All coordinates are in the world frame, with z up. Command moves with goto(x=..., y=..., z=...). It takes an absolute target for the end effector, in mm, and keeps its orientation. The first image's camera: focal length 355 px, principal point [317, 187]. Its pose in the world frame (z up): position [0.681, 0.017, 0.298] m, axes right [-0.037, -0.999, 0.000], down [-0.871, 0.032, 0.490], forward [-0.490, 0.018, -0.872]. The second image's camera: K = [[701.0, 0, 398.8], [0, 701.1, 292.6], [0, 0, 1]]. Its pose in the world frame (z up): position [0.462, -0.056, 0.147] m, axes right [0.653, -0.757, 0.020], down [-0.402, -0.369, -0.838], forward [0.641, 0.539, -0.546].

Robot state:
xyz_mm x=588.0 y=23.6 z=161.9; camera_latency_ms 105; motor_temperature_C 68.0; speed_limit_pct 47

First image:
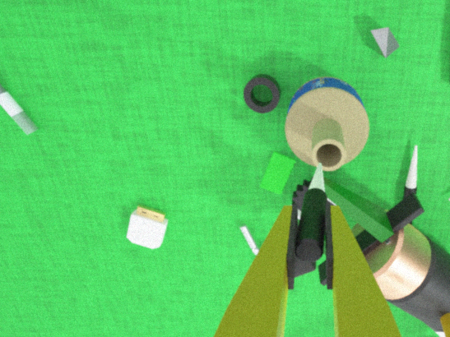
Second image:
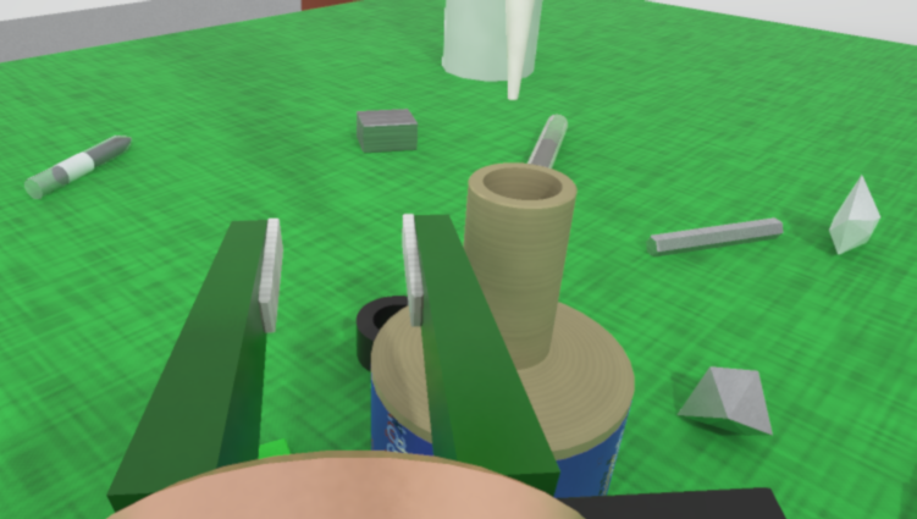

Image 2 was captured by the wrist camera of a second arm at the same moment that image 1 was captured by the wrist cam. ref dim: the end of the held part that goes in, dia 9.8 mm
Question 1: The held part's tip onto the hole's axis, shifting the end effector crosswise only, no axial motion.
goto(x=586.1, y=17.8, z=161.9)
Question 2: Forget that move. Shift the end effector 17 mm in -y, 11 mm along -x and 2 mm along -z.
goto(x=577.0, y=6.6, z=159.9)
